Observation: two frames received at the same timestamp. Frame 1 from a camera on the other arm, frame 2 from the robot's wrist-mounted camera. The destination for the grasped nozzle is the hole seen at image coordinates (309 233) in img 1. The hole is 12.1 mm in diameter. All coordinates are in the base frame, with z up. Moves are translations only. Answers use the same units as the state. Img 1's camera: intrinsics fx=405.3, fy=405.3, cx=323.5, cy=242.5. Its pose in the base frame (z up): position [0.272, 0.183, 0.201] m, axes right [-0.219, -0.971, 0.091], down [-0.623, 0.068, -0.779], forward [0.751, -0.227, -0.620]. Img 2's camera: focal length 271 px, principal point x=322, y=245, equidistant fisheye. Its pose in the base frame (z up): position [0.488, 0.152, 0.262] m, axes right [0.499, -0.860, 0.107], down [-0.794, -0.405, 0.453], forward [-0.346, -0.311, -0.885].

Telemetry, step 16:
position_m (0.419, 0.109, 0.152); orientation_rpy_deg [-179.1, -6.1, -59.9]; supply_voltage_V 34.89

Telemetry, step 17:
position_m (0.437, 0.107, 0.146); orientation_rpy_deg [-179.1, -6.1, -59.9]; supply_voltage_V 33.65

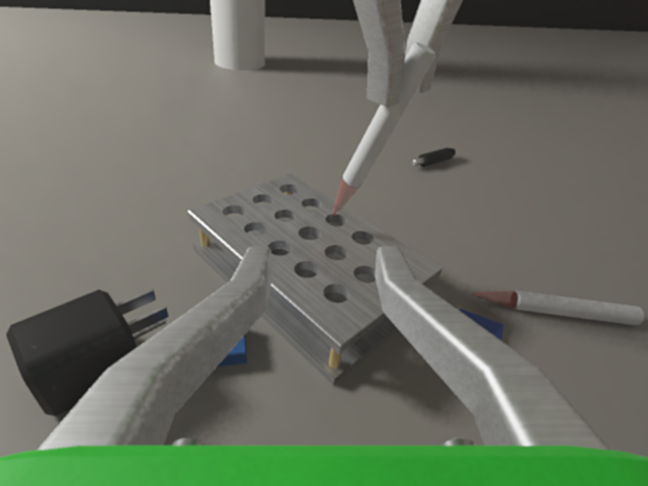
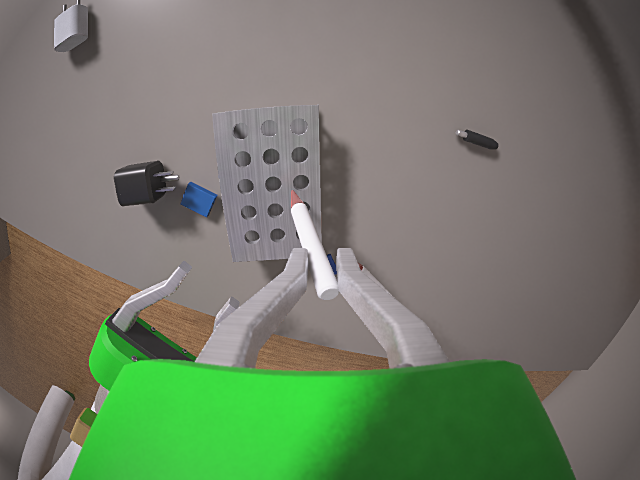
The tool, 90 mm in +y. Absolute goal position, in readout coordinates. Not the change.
(0.437, 0.197, 0.146)
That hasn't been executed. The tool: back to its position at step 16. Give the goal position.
(0.419, 0.109, 0.152)
